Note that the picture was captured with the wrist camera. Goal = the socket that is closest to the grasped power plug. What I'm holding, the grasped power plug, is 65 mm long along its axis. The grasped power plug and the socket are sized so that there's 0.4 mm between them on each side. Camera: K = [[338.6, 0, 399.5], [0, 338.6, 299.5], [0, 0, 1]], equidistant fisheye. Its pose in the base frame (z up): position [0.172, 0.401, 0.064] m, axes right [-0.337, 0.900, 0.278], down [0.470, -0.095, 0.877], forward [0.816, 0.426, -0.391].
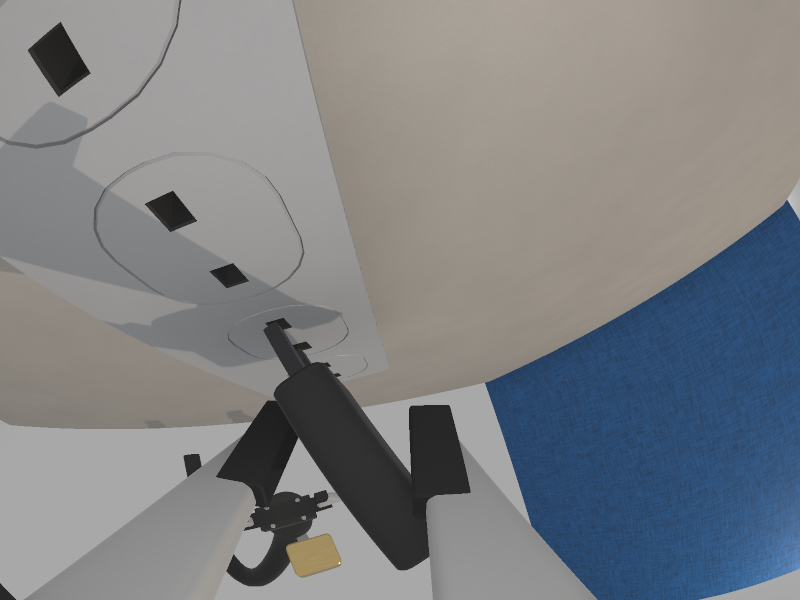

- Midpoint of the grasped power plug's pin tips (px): (286, 342)
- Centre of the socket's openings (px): (291, 337)
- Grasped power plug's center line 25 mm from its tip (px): (331, 414)
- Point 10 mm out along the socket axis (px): (297, 367)
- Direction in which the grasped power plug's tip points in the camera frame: [-0.60, -0.72, 0.35]
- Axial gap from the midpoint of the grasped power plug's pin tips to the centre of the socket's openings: 3.5 mm
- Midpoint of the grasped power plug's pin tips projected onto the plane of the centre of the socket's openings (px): (284, 331)
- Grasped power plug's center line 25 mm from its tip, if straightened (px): (302, 427)
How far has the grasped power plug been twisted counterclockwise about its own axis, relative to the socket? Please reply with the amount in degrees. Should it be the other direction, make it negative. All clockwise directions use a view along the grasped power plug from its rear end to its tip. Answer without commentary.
-2
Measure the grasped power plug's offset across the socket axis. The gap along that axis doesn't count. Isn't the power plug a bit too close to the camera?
Yes
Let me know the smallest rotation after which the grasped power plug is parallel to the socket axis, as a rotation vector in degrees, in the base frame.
[19, 9, 0]
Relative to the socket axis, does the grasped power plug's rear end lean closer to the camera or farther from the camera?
Closer
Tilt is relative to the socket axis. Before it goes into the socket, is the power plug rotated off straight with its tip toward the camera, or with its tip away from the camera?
It's rotated with its tip away from the camera.
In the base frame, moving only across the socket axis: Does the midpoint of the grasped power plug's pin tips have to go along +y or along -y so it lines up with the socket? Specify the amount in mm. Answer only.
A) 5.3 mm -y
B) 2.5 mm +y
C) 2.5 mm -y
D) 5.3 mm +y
B
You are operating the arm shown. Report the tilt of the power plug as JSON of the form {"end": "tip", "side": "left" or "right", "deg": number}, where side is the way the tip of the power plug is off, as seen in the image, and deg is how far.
{"end": "tip", "side": "left", "deg": 19}
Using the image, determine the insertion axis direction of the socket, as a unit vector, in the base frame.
[0.00, 0.00, -1.00]
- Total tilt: 21°
